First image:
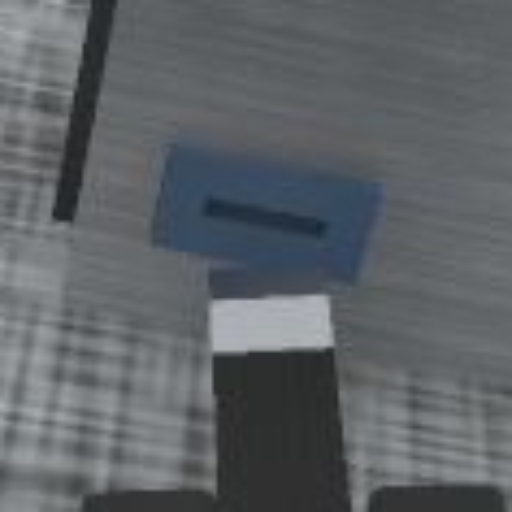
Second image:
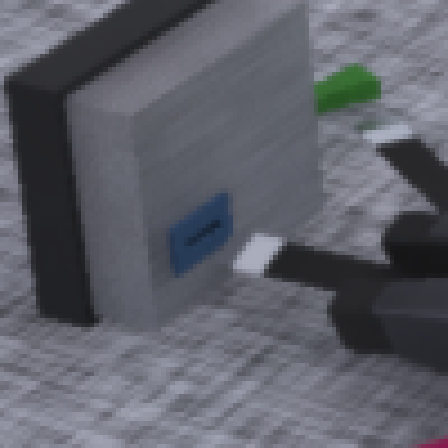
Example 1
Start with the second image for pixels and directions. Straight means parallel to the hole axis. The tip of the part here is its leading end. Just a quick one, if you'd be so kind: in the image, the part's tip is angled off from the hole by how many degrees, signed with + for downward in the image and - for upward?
+3°
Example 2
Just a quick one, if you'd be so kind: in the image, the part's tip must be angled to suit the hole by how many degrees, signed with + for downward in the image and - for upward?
-3°
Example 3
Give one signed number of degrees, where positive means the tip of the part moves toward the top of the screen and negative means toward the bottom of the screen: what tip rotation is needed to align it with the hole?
3
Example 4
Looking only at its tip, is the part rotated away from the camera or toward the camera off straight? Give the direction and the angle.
Toward the camera, 5°
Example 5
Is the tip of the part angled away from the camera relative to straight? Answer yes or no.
no
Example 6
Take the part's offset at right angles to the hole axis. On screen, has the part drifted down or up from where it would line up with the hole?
Down
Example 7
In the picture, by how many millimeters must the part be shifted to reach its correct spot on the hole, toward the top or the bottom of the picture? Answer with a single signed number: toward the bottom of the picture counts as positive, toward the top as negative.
-1 mm
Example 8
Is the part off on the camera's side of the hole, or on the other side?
the other side
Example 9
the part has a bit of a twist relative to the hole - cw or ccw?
ccw
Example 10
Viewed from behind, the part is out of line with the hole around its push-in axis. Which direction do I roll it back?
Clockwise
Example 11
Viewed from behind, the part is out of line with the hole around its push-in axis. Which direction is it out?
Counterclockwise
